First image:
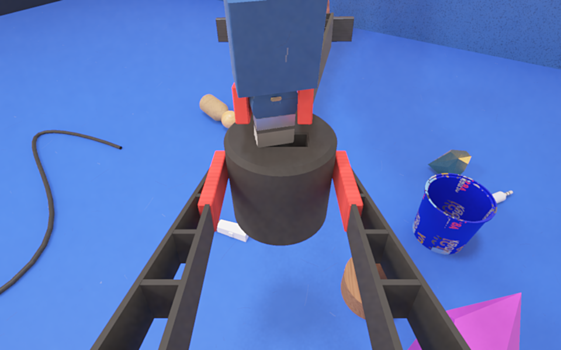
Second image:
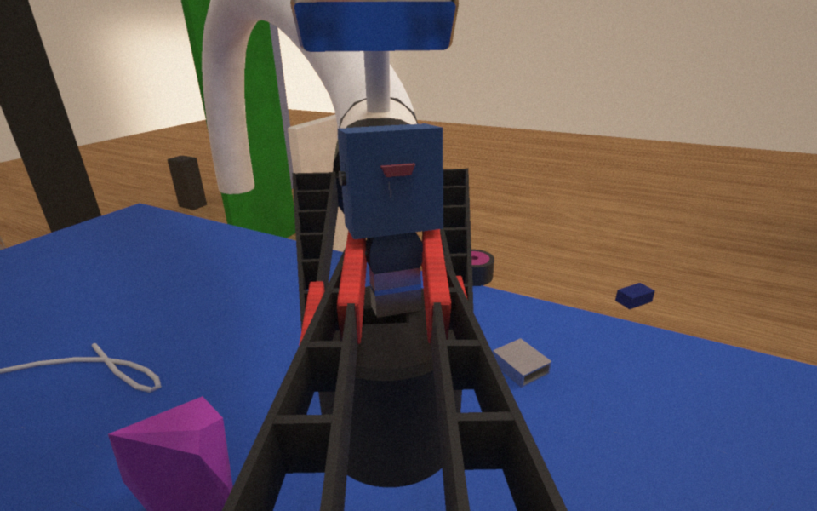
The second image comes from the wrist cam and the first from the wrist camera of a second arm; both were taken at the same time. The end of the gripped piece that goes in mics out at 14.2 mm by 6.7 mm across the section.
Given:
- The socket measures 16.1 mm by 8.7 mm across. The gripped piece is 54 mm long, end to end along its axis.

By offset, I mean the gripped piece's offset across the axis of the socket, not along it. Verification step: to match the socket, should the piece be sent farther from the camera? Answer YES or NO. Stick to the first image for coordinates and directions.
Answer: YES

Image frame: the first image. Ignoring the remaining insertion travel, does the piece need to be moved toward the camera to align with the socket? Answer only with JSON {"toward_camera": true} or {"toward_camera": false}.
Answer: {"toward_camera": false}

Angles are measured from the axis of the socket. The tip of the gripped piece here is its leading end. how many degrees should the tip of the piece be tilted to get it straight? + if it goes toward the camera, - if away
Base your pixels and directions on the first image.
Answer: +7°

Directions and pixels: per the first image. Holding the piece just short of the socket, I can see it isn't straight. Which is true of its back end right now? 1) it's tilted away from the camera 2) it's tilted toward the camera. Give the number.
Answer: 2

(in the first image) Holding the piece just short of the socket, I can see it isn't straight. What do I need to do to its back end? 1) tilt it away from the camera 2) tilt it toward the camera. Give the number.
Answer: 1

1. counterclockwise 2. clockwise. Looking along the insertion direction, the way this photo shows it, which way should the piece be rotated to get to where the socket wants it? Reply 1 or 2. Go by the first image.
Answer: 2

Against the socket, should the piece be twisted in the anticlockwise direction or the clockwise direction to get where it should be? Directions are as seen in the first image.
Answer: clockwise

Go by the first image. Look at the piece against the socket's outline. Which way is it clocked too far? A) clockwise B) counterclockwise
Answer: B

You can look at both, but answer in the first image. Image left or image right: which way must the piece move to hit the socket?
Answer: Image right

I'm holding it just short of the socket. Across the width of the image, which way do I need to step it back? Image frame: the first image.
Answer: To the right.

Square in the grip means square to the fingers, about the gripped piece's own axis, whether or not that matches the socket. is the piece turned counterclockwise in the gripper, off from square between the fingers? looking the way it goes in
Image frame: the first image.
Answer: yes

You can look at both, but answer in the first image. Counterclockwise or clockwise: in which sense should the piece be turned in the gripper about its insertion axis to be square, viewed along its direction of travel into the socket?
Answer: Clockwise
